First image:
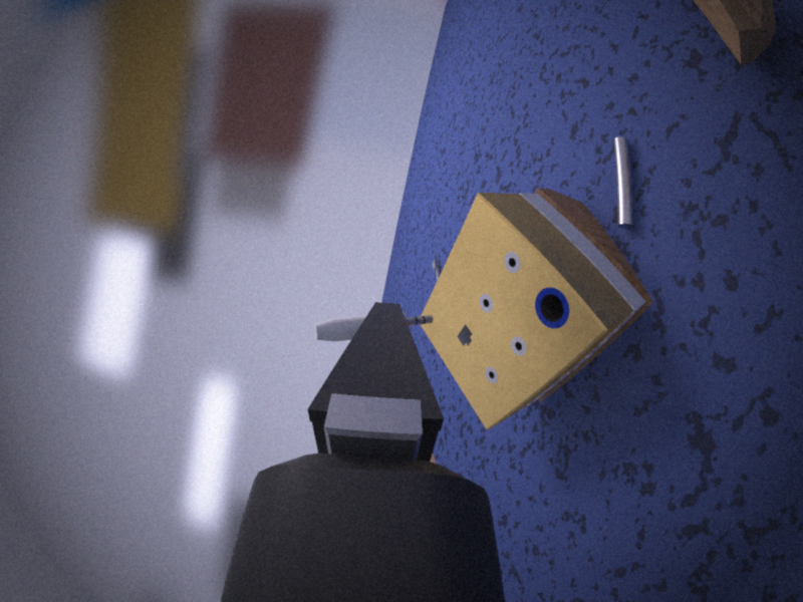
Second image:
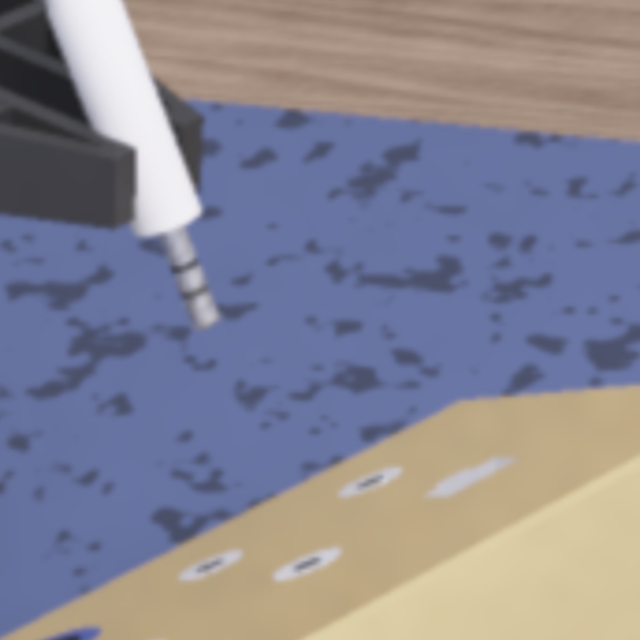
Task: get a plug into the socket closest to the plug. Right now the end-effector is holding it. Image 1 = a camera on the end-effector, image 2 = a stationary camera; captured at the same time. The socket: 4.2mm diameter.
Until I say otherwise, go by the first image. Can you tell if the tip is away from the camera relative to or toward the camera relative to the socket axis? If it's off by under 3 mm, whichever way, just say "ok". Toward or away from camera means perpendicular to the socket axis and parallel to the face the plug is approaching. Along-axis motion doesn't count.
ok
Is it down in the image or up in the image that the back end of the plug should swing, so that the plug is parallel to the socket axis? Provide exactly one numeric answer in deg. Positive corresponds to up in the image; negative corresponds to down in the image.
-8
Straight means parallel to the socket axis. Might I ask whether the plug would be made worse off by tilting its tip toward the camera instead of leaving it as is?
Yes
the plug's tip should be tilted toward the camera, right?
no
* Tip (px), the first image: (431, 318)
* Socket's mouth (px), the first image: (486, 303)
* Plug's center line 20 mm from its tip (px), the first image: (388, 324)
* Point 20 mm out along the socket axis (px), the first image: (455, 312)
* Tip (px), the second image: (207, 324)
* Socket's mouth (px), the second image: (307, 564)
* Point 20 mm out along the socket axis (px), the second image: (247, 420)
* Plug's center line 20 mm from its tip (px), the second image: (150, 176)
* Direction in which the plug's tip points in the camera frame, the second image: [0.29, 0.88, 0.38]
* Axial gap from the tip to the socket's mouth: 33.1 mm
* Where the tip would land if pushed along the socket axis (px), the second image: (307, 564)
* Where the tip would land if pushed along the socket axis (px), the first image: (486, 303)
